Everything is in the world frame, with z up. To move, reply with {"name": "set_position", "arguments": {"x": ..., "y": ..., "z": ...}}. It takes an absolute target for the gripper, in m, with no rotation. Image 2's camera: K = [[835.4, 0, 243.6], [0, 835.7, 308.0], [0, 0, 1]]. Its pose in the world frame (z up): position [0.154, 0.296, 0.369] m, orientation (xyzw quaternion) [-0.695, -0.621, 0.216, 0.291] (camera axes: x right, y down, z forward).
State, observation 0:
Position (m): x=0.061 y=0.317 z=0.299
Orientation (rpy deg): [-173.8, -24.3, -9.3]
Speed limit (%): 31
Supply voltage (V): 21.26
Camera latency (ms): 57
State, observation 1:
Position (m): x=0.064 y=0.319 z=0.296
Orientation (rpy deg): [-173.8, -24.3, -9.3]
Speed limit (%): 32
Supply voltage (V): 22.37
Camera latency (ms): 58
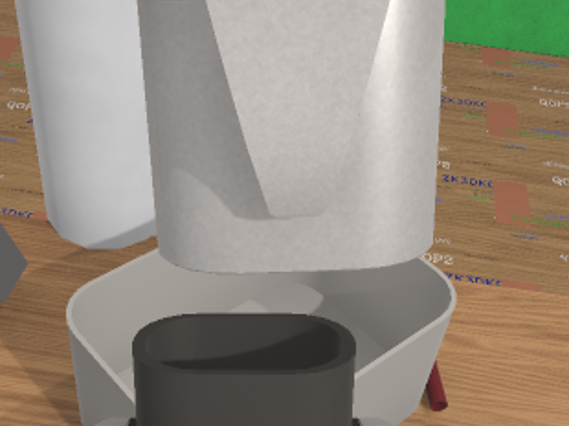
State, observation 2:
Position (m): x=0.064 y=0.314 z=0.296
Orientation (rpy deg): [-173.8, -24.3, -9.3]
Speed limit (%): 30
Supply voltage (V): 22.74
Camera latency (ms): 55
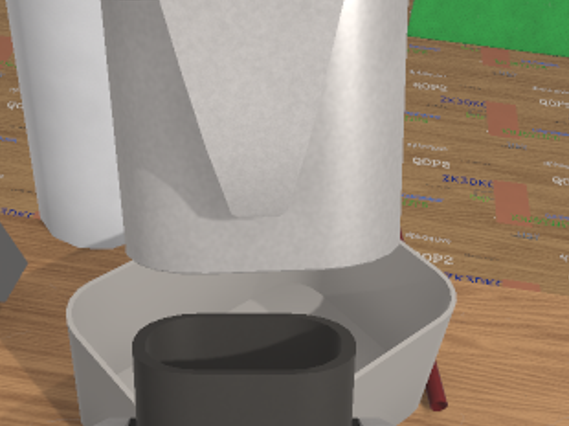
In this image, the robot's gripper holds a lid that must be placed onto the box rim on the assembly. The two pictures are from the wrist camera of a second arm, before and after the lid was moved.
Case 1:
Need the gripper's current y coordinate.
0.314

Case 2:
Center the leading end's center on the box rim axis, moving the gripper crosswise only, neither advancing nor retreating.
{"name": "set_position", "arguments": {"x": 0.064, "y": 0.311, "z": 0.296}}

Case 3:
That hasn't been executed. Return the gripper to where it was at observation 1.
{"name": "set_position", "arguments": {"x": 0.064, "y": 0.319, "z": 0.296}}

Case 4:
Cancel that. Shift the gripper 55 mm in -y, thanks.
{"name": "set_position", "arguments": {"x": 0.064, "y": 0.259, "z": 0.296}}
